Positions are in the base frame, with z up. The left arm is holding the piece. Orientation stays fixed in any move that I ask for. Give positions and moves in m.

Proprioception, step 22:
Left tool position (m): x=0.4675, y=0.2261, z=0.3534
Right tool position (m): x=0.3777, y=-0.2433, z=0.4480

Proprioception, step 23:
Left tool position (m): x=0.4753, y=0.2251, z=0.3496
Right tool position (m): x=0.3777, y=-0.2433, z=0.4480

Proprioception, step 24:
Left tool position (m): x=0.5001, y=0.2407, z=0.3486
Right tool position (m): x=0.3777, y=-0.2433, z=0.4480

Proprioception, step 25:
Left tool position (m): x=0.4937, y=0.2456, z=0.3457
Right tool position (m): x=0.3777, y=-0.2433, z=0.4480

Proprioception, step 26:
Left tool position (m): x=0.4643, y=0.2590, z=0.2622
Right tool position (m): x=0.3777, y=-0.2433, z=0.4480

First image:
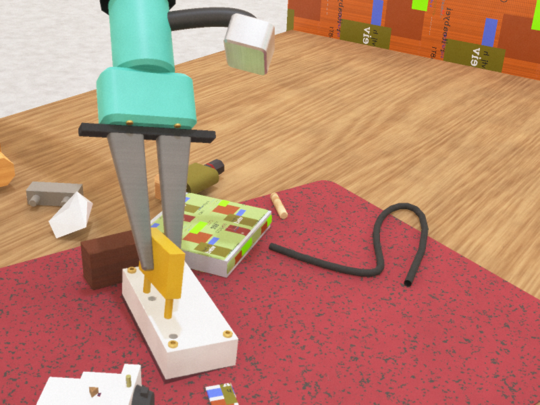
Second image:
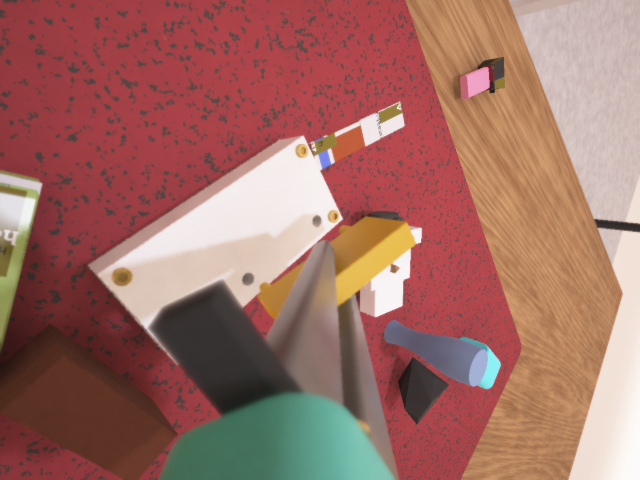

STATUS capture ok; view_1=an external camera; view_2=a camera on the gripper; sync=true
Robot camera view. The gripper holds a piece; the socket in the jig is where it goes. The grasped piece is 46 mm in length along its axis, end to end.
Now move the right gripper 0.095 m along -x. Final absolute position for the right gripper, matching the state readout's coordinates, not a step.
x=0.2827, y=-0.2433, z=0.4480
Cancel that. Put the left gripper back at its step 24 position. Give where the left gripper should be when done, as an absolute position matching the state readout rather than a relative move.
x=0.5001, y=0.2407, z=0.3486
